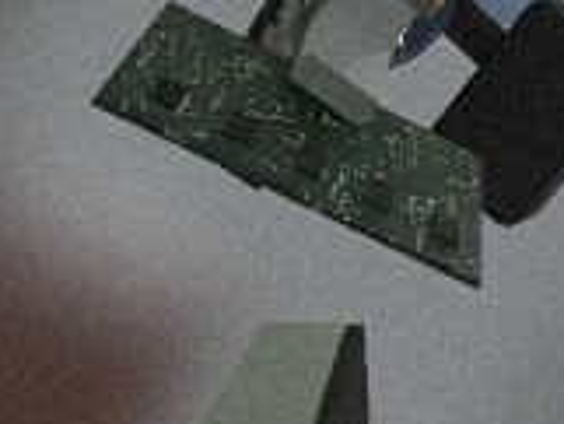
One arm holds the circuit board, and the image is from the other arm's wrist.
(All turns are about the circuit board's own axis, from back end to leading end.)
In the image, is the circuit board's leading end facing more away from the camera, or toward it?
toward
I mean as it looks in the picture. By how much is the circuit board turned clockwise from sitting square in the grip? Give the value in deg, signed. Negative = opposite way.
-9
